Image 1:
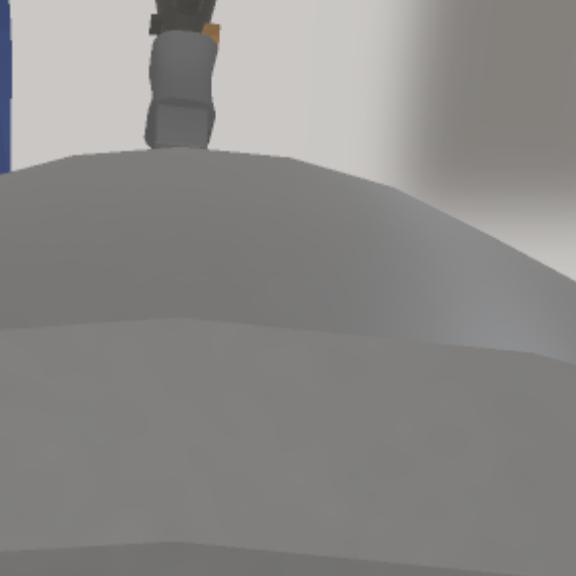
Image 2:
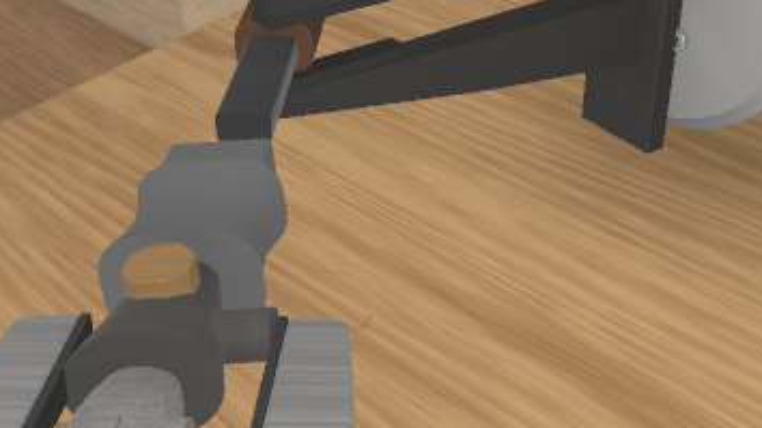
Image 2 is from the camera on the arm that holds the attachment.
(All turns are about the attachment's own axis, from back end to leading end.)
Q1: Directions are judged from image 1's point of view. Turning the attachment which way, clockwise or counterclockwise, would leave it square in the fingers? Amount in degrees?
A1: 5° counterclockwise
